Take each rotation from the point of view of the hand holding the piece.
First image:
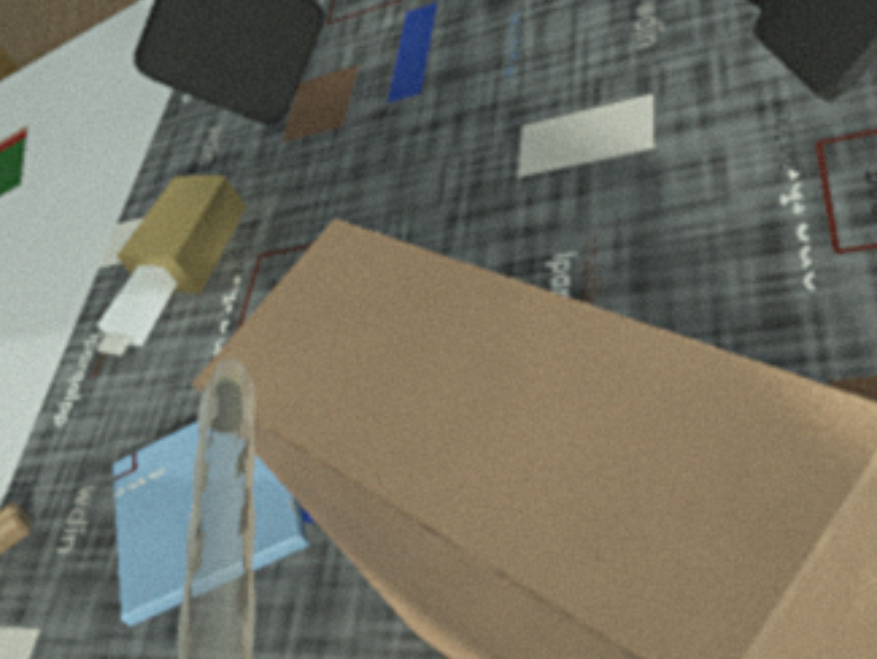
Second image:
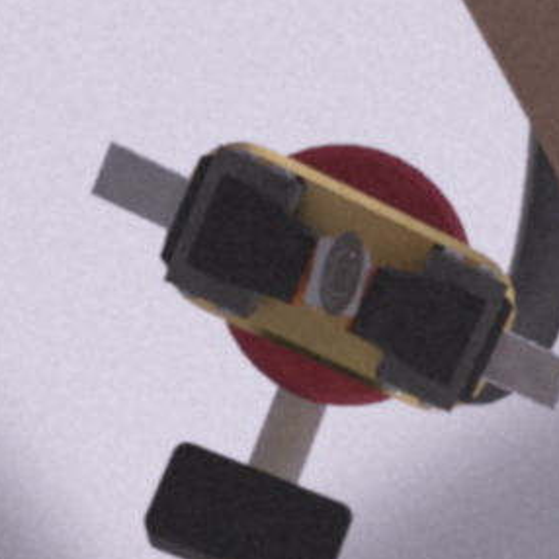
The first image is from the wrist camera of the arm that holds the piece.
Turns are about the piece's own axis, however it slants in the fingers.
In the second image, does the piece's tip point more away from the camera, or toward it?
Toward

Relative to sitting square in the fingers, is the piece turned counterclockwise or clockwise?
Clockwise
